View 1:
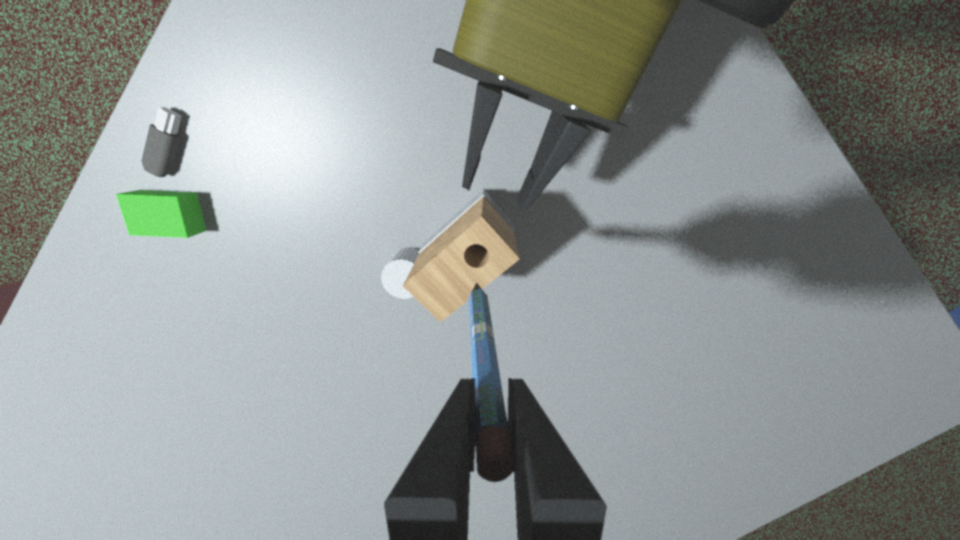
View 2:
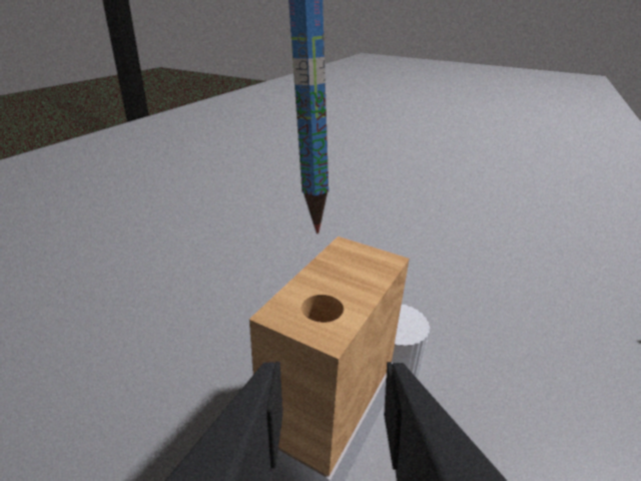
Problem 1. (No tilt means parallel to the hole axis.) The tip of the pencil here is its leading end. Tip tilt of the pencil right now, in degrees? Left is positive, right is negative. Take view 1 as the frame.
+4°
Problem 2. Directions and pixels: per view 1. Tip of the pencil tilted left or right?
Left
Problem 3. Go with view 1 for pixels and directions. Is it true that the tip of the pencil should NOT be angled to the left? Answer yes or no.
yes
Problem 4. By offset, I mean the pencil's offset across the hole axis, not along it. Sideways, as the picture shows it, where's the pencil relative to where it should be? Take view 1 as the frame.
Too far right
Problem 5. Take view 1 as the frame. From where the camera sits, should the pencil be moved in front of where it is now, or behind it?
in front
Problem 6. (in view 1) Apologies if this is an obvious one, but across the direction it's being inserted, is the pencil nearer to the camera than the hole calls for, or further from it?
further
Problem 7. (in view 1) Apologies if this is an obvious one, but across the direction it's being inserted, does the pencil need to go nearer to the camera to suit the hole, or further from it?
nearer
